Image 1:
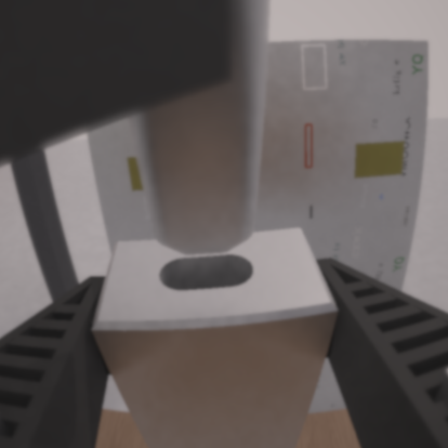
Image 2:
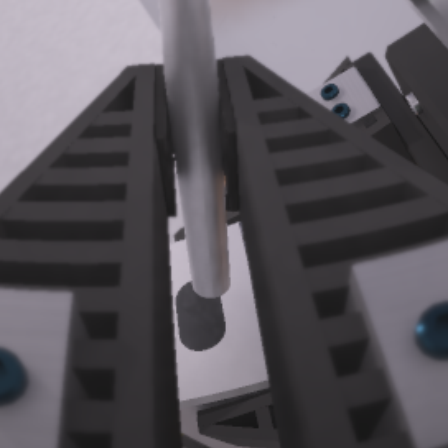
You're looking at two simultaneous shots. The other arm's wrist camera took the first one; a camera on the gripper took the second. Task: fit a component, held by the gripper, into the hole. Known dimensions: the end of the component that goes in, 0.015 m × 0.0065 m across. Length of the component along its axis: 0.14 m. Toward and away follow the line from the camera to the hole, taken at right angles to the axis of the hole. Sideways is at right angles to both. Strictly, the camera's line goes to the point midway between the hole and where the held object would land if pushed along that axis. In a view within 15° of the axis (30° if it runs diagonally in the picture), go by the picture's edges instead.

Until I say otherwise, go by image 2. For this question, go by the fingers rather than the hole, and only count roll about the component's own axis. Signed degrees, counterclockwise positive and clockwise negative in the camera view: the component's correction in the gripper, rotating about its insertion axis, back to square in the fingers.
-2°
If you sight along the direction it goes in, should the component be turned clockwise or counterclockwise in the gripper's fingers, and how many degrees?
Clockwise, 2 degrees
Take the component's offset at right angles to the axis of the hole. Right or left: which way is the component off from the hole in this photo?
It's off to the right.
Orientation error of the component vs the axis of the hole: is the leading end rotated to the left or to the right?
left
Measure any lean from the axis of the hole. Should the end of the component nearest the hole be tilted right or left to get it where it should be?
right
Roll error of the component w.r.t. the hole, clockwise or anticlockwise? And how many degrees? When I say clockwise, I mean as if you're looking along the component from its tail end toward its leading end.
clockwise, 1°
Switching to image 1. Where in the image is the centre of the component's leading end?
(205, 243)
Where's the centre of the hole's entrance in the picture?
(206, 271)
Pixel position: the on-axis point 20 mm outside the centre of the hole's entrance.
(198, 178)
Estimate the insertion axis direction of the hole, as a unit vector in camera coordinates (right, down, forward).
[0.06, 0.92, 0.38]
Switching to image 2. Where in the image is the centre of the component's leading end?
(209, 276)
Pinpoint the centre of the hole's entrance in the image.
(199, 313)
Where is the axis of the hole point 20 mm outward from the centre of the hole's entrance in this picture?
(157, 267)
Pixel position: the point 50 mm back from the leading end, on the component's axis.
(188, 60)
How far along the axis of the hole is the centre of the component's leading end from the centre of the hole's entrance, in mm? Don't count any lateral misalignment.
11.9 mm
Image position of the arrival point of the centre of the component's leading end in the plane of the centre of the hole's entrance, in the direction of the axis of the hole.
(231, 303)
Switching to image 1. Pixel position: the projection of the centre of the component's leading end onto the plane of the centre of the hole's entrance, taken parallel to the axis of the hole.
(209, 296)
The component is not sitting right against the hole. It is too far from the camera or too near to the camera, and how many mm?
Too near to the camera, by 6.7 mm.
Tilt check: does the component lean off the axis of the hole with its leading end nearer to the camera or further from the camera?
further
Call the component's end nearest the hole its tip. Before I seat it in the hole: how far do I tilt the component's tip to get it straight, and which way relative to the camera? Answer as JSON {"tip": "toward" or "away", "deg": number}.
{"tip": "toward", "deg": 18}
